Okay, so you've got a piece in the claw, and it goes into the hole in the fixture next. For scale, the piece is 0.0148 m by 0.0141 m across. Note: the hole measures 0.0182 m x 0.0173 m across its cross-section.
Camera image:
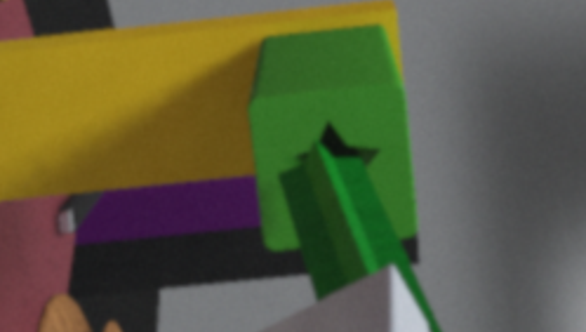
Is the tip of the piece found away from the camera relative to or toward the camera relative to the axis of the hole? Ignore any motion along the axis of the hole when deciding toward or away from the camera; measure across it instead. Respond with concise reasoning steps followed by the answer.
Leading end at (320, 177), hole at (333, 169)
Gap along the axis ≈ 12.6 mm
Pushed straight in, it lands at (320, 156)
Its miss has a component of 13.3 px toward the camera
Scale that way ≈ 5.19 px/mm
Offset = 13.3 / 5.19 = 2.6 mm
So: toward

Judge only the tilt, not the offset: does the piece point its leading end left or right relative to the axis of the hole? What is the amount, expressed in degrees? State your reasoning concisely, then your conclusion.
Leading end at (320, 177)
30 mm back along its center line: (354, 265)
If it were straight, that would be at (322, 239)
The difference has a component of 30.7 px right
At about 6.64 px/mm, that's 30.7 / 6.64 = 4.6 mm
Its back end leans asin(4.6 / 30) = 9° that way, so its leading end points left
So: 9° left

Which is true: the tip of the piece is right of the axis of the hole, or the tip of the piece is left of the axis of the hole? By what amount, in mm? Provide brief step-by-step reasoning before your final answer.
Leading end at (320, 177), hole at (333, 169)
Gap along the axis ≈ 12.6 mm
Pushed straight in, it lands at (320, 156)
Its miss has a component of 12.7 px left
Scale that way ≈ 5.43 px/mm
Offset = 12.7 / 5.43 = 2.3 mm
So: 2.3 mm left

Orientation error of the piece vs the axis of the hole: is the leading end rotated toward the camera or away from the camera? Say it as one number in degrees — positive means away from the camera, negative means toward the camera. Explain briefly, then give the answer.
Leading end at (320, 177)
30 mm back along its center line: (354, 265)
If it were straight, that would be at (322, 239)
The difference has a component of 28.9 px away from the camera
At about 6.23 px/mm, that's 28.9 / 6.23 = 4.6 mm
Its back end leans asin(4.6 / 30) = 9° that way, so its leading end points toward the camera
So: -9

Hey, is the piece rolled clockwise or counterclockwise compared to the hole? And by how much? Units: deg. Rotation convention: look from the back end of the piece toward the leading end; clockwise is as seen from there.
3° counterclockwise

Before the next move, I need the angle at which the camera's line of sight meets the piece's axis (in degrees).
28

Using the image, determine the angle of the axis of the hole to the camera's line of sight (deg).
18

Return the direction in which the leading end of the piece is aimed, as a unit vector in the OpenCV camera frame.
[-0.13, -0.38, 0.92]

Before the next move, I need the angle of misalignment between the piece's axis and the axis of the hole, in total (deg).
13
